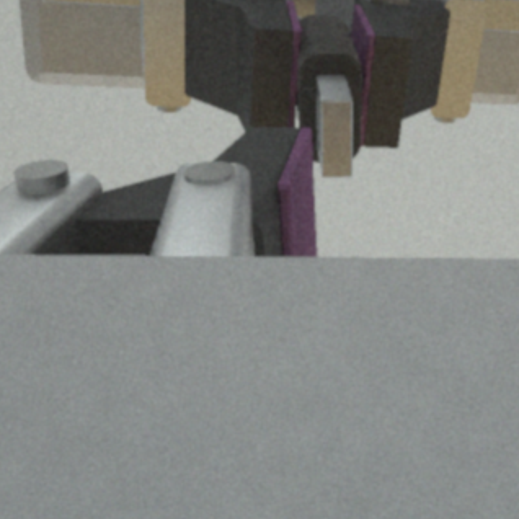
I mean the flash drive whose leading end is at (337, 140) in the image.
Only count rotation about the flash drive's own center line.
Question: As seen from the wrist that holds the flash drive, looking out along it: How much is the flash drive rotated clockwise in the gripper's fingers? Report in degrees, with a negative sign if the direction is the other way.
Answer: 5
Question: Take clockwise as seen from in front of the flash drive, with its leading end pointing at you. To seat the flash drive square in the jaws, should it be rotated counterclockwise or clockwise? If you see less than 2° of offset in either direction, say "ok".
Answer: Clockwise
